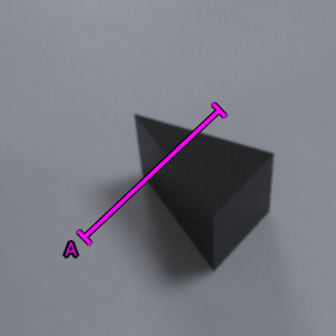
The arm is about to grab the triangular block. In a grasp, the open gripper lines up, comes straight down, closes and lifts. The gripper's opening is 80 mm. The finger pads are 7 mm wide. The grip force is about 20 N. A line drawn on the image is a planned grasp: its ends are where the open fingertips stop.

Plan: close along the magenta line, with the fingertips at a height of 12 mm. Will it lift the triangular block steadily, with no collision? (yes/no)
yes
